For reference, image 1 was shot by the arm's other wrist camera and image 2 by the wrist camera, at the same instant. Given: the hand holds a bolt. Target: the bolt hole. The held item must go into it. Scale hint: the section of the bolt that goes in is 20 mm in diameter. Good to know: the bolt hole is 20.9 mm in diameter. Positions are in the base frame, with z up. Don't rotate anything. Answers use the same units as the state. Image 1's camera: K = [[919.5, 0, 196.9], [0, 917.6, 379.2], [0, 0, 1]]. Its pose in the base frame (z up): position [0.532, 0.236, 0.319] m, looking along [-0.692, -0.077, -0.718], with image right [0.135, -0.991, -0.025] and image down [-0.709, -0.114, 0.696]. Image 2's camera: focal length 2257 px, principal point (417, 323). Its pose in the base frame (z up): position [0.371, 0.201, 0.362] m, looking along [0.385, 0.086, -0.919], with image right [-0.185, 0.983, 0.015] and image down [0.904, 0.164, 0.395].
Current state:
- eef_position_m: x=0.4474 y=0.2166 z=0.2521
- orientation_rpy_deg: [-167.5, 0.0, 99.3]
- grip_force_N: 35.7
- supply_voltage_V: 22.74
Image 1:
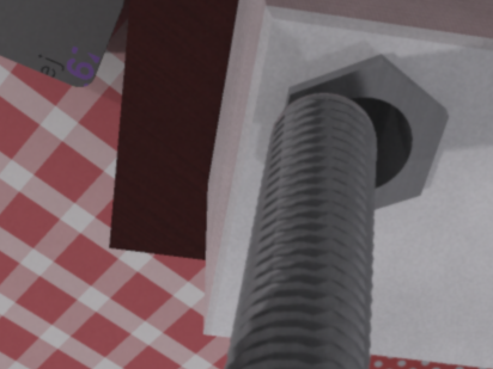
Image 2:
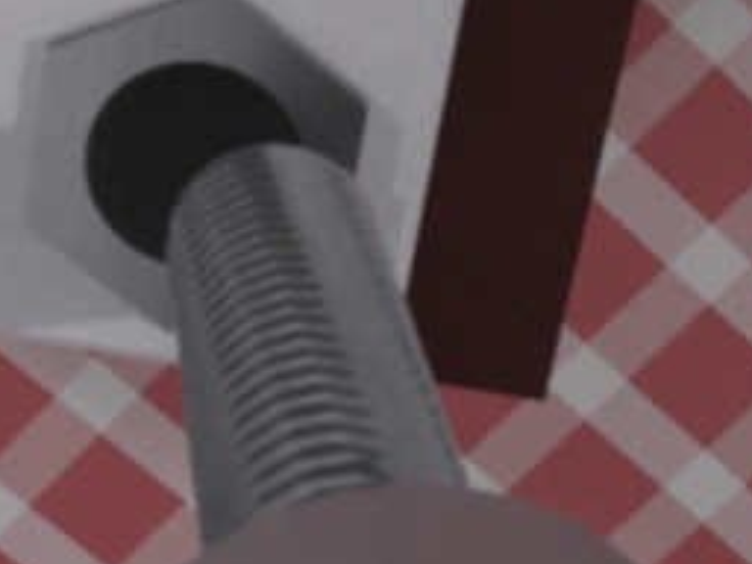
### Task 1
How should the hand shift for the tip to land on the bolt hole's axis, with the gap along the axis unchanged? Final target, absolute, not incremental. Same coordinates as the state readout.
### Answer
x=0.4437 y=0.2083 z=0.2521
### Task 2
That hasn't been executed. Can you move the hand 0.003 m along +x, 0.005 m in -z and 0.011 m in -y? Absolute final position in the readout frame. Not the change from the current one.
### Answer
x=0.4504 y=0.2056 z=0.2471
